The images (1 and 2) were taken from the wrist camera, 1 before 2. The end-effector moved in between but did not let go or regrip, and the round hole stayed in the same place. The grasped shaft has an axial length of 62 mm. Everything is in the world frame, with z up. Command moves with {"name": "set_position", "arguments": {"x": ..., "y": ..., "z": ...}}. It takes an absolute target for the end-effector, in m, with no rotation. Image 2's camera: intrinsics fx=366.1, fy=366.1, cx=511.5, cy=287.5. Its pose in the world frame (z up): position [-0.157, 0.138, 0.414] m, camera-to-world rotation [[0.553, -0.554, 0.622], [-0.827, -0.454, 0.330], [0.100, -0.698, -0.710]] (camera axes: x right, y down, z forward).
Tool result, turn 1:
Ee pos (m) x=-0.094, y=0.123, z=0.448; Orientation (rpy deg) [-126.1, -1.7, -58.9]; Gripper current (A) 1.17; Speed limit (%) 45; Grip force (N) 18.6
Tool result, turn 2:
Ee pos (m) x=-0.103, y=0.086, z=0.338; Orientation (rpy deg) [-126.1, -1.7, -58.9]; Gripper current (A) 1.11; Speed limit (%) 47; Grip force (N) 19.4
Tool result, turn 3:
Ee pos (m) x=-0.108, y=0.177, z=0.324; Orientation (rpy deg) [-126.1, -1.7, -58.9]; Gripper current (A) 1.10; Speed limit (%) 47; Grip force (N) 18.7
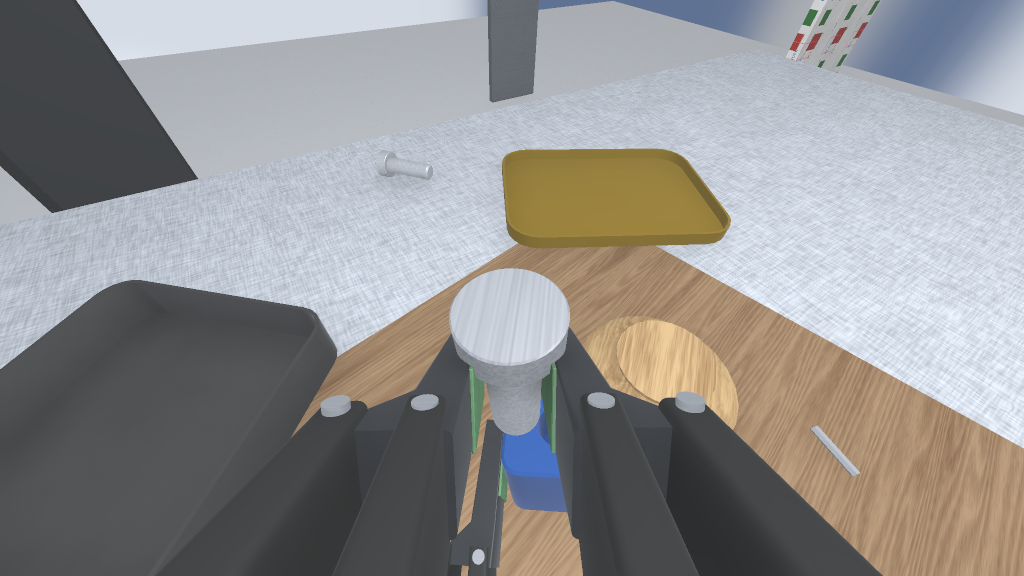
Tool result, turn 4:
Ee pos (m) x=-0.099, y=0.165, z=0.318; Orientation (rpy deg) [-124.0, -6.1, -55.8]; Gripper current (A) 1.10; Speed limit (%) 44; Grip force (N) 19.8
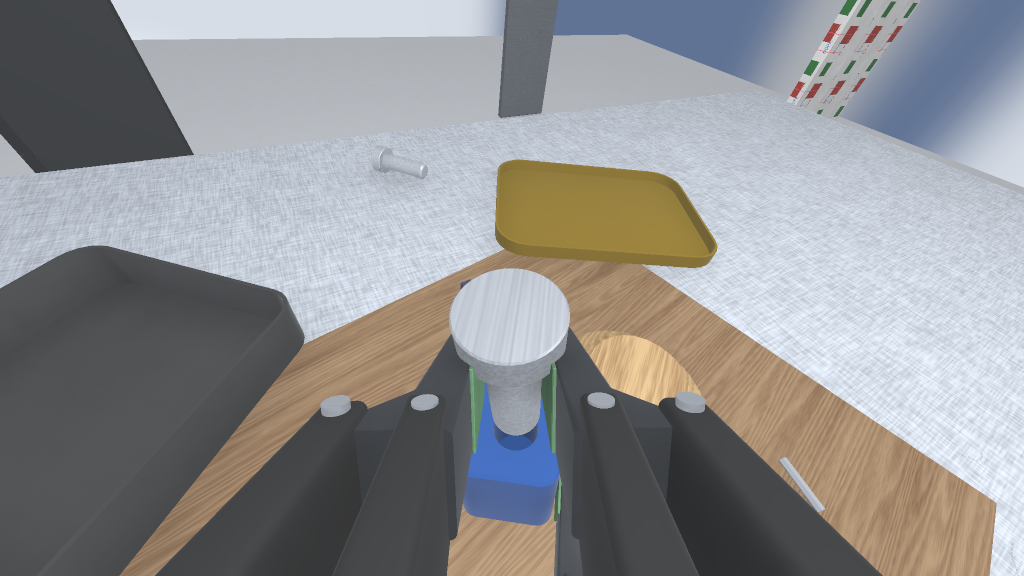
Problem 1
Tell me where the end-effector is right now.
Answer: x=-0.099, y=0.165, z=0.318
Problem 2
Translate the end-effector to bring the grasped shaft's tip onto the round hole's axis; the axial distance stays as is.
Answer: {"name": "set_position", "arguments": {"x": -0.097, "y": 0.167, "z": 0.318}}
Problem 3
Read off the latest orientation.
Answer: [-124.0, -6.1, -55.8]
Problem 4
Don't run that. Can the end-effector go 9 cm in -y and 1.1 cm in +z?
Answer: {"name": "set_position", "arguments": {"x": -0.099, "y": 0.075, "z": 0.329}}
